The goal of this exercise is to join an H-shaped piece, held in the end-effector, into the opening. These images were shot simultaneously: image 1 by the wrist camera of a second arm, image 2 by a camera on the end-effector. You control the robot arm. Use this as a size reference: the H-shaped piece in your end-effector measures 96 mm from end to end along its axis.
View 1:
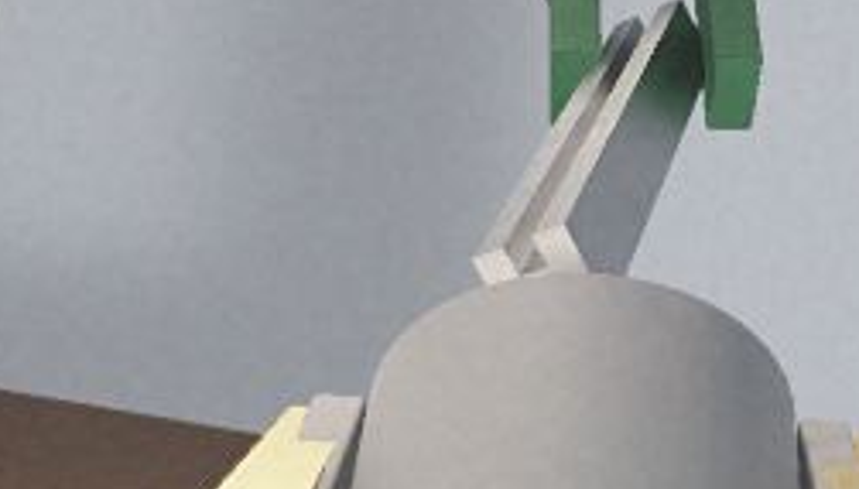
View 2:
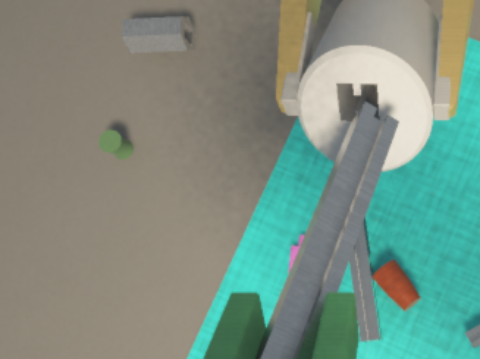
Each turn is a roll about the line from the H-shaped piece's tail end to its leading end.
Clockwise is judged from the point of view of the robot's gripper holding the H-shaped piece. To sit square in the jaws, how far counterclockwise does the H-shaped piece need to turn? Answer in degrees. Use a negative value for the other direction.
29.0

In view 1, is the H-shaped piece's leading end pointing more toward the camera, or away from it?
toward

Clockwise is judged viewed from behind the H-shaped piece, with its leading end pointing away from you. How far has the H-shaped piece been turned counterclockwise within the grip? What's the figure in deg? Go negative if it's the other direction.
-29.0
